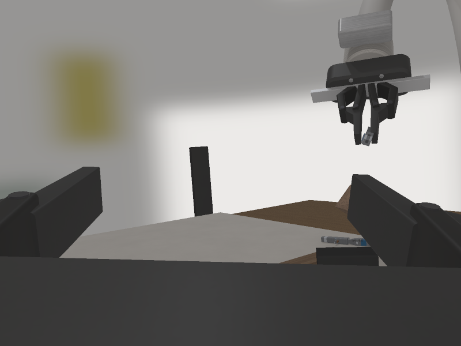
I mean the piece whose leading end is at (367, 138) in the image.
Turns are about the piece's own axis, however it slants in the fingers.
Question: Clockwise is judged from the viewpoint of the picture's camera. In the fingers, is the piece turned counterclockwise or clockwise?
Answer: Clockwise
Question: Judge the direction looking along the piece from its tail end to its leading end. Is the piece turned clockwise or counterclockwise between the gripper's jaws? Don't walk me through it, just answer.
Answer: Counterclockwise
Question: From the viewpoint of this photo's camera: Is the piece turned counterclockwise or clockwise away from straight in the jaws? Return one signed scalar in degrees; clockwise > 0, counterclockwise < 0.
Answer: 22
